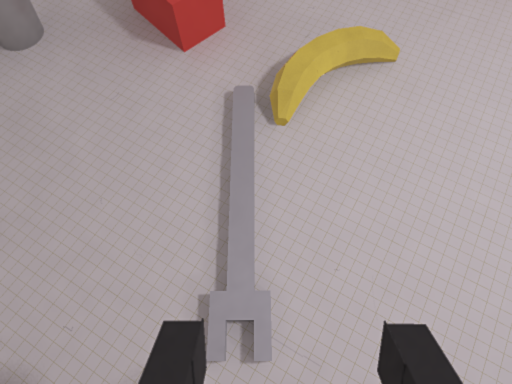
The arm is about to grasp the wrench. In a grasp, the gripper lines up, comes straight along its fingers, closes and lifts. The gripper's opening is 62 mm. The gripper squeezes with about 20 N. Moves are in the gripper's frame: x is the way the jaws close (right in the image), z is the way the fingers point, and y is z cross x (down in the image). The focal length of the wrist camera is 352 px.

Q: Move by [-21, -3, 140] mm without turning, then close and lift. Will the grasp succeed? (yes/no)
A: no

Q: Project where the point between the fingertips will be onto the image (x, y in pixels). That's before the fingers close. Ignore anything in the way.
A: [249, 198]

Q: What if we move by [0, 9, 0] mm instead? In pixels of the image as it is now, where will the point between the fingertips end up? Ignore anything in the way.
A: [291, 365]

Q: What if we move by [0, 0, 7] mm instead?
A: [290, 330]

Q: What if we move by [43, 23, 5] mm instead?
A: [400, 383]
